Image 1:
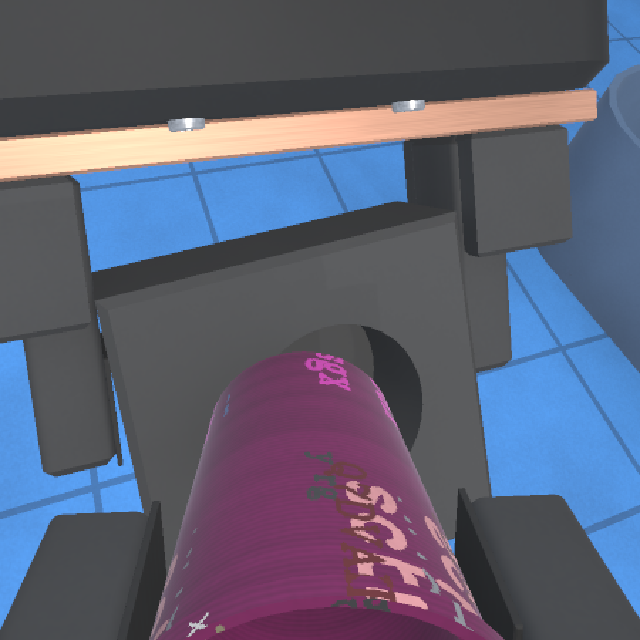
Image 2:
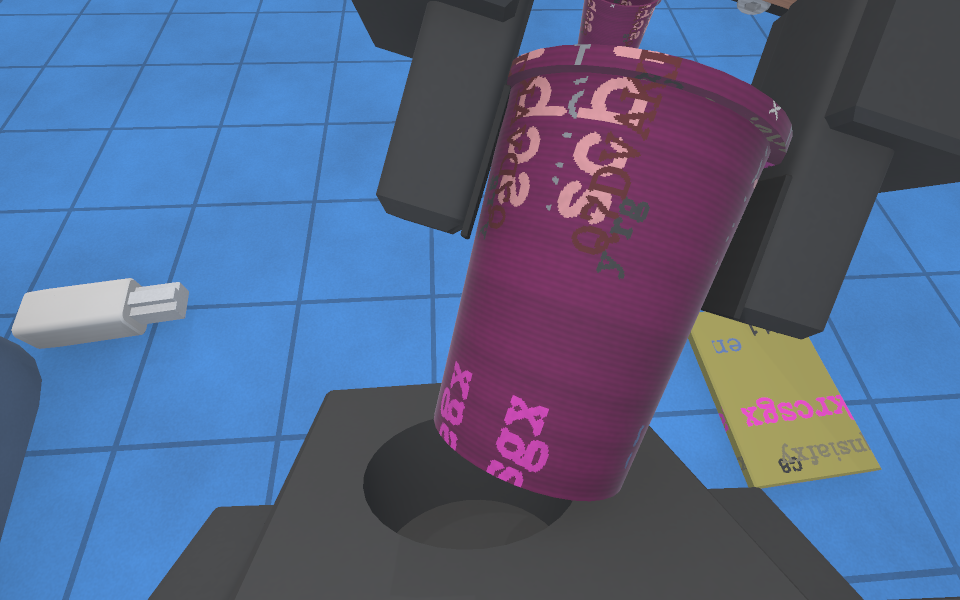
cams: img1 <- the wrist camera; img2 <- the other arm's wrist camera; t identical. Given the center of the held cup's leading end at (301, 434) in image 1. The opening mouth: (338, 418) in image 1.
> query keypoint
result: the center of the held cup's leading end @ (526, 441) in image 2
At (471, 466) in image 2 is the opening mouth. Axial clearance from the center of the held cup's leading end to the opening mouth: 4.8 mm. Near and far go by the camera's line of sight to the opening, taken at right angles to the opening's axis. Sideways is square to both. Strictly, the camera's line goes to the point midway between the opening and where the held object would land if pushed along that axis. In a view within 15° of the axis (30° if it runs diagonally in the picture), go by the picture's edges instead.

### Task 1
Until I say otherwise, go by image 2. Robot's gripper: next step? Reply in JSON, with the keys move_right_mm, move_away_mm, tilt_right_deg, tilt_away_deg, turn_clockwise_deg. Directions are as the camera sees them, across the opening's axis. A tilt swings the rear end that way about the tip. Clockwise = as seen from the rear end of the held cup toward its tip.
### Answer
{"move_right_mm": -8.1, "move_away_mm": 1.0, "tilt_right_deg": -18, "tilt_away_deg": -9, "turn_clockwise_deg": 0}
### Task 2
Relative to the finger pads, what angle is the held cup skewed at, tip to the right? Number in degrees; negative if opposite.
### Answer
0
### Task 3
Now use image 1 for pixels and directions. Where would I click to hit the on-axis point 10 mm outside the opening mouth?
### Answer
(365, 445)
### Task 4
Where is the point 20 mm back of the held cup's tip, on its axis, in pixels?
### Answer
(308, 533)
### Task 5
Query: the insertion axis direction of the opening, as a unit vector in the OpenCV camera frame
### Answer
[-0.34, -0.10, 0.93]
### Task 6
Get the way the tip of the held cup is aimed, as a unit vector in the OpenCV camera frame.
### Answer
[-0.04, -0.26, 0.96]
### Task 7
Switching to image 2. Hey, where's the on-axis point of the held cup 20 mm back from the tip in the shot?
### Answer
(570, 308)
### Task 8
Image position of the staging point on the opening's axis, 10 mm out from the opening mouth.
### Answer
(469, 405)
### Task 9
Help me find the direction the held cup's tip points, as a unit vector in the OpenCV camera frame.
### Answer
[-0.29, 0.95, 0.11]
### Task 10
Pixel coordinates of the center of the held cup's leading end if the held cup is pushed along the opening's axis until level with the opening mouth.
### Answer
(526, 470)
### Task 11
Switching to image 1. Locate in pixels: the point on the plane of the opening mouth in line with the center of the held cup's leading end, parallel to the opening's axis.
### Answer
(291, 421)
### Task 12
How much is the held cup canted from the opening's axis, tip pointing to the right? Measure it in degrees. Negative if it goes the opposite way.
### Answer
19
